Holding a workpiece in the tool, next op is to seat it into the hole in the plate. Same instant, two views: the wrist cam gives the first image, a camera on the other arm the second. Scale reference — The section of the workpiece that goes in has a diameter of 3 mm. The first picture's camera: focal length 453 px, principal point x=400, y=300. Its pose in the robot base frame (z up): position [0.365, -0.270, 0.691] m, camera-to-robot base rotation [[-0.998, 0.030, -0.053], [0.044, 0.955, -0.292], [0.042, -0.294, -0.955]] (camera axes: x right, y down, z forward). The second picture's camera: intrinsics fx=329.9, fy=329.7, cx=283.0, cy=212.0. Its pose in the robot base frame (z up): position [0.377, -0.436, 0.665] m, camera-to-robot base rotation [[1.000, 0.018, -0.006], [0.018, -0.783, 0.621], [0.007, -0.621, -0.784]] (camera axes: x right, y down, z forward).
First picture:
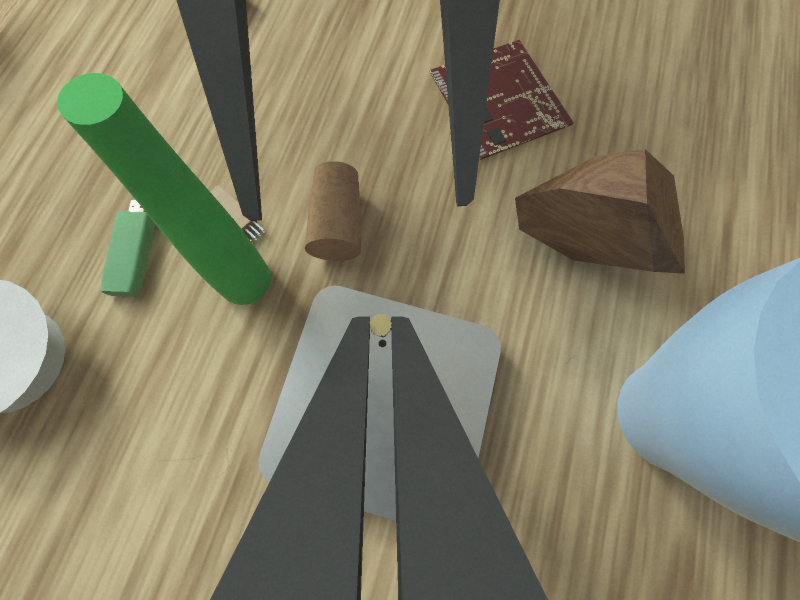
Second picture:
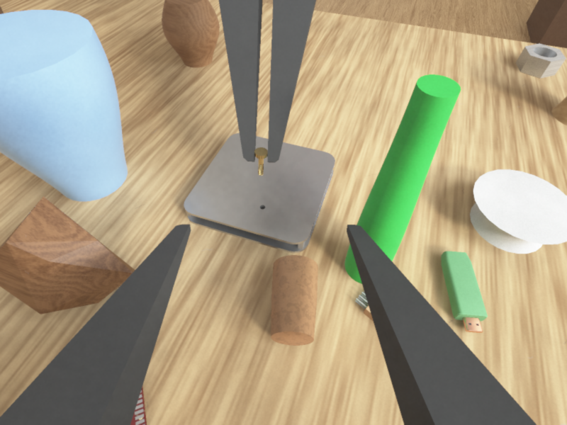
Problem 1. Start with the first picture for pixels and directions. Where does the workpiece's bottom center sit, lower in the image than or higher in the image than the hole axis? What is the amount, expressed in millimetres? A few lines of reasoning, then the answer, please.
Bottom at x=383, y=333, hole at x=382, y=343
Gap along the axis ≈ 26.9 mm
Pushed straight in, it lands at x=382, y=348
Its miss has a component of 4.7 px down in the image
Scale that way ≈ 2.4 px/mm
Offset = 4.7 / 2.4 = 2.0 mm
=> Lower, 2.0 mm
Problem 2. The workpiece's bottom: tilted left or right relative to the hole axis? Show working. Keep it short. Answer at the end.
Bottom at x=383, y=333
10 mm back along its center line: x=381, y=328
If it were straight, that would be at x=383, y=326
The difference has a component of 1.8 px left
At about 3.01 px/mm, that's 1.8 / 3.01 = 0.6 mm
Its top leans asin(0.6 / 10) = 3° that way, so its bottom points right
=> Right
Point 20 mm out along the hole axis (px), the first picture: x=382, y=332
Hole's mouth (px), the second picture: x=262, y=207
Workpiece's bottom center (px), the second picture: x=260, y=173
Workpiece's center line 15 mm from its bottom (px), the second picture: x=261, y=152
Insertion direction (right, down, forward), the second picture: [-0.01, 0.62, 0.78]
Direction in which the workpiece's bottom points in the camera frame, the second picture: [-0.07, 0.65, 0.75]
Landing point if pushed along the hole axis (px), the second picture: x=262, y=204
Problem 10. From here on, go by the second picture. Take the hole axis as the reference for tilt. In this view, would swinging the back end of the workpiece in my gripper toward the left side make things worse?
No
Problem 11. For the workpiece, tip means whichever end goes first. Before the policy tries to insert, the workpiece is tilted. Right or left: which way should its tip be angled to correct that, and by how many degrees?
Right, 4 degrees
